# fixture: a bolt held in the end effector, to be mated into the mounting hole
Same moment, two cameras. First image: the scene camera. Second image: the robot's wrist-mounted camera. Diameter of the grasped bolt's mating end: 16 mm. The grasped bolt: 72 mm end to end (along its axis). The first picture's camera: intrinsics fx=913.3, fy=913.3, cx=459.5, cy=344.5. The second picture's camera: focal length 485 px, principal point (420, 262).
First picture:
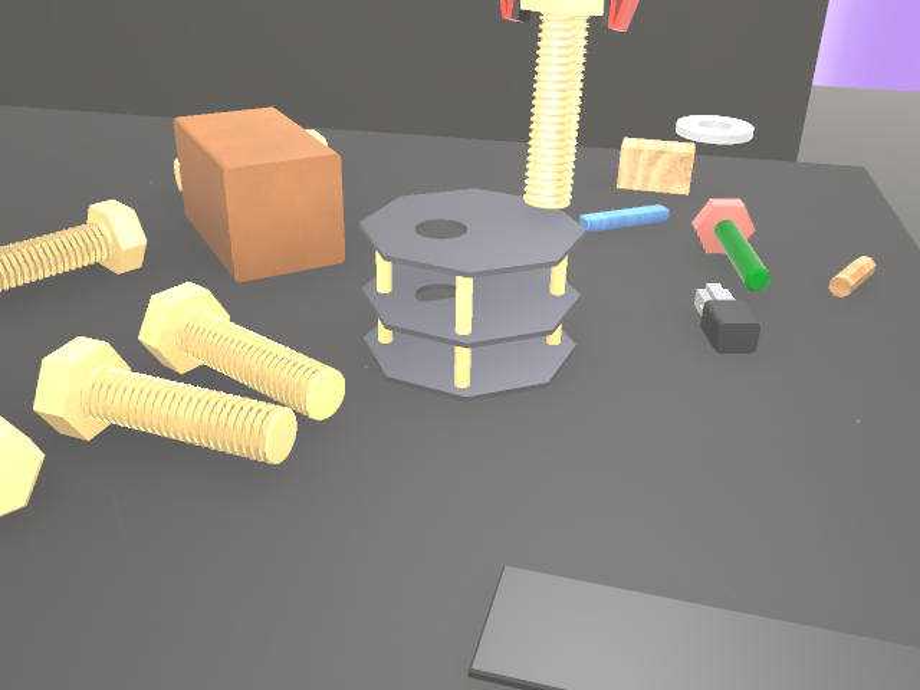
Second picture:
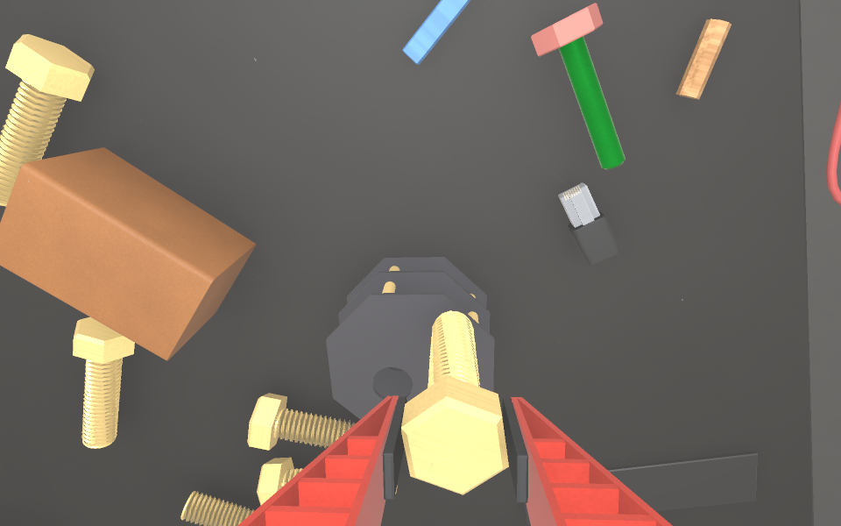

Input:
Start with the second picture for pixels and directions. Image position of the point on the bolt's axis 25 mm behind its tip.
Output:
(453, 359)
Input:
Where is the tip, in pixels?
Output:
(452, 329)
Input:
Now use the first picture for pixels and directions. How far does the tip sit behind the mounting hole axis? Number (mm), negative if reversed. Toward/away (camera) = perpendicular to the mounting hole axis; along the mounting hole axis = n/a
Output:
16.6
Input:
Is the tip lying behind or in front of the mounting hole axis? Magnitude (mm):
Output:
16.6 mm behind
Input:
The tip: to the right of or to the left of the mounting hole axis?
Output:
Right
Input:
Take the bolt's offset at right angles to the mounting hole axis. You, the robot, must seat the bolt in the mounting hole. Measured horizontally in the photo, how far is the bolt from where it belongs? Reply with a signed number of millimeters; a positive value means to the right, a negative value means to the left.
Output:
+34.1 mm
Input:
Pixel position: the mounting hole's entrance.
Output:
(441, 228)
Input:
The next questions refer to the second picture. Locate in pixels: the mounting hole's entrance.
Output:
(392, 384)
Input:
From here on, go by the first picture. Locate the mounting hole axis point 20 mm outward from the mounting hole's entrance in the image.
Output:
(441, 168)
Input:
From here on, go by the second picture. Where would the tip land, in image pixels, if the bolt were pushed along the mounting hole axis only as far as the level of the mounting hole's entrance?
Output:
(452, 324)
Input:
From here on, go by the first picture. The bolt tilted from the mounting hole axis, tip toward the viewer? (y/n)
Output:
Yes
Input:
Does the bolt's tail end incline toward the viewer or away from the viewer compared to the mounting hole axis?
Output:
Away
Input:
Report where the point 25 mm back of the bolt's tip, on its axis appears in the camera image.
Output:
(554, 127)
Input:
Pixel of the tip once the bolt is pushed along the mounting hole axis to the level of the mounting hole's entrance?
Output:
(546, 214)
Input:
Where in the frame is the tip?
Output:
(546, 202)
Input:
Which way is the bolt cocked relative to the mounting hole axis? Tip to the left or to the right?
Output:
Left
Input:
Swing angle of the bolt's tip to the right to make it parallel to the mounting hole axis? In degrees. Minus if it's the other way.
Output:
2
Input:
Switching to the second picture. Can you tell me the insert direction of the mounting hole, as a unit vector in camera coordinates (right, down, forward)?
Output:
[0.06, -0.35, 0.93]
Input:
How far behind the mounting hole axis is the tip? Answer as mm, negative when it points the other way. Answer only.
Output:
-31.2
